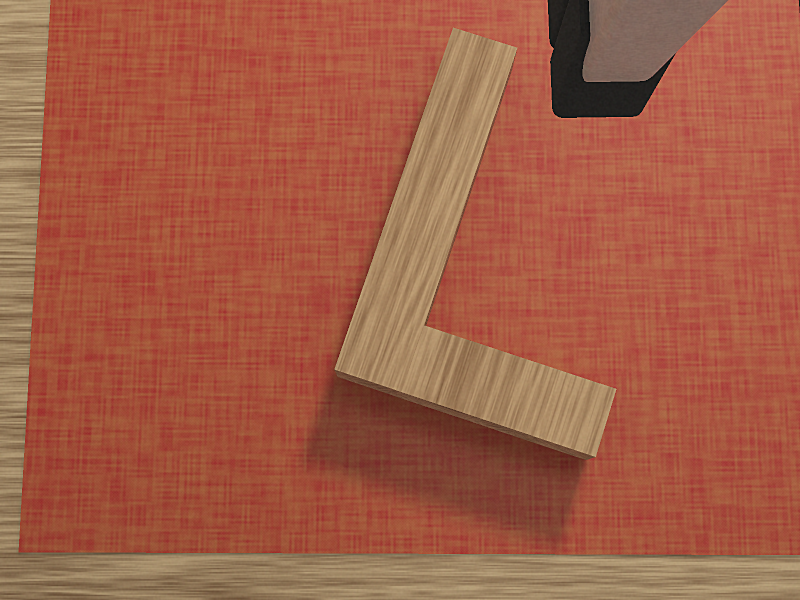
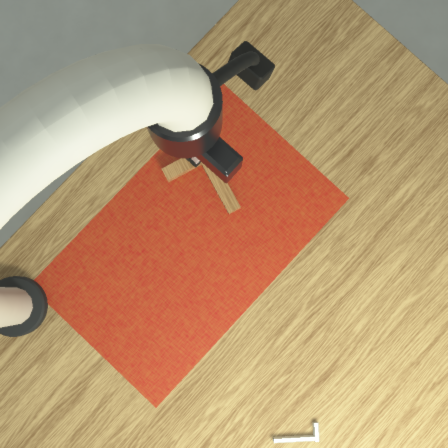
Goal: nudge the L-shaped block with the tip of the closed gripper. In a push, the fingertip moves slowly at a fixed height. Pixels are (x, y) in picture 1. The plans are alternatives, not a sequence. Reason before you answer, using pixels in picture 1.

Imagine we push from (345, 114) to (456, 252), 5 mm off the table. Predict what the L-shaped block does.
Center of mass: (454, 274)
Looking along the push, its line passes 5 mm left of the center of mass.
Pushing on the left turns it clockwise.
Answer: It slides, and turns clockwise by about 10° (seen from above).

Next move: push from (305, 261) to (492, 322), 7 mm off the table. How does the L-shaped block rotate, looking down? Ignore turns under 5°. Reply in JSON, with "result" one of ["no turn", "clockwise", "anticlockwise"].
Center of mass: (454, 274)
Looking along the push, its line passes 10 mm right of the center of mass.
Pushing on the right turns it counterclockwise.
Answer: {"result": "anticlockwise"}

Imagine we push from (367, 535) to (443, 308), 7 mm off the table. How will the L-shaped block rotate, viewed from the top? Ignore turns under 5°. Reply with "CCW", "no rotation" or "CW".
Center of mass: (454, 274)
The line of the push goes through the center of mass.
That leaves almost no lever to turn it.
Answer: no rotation
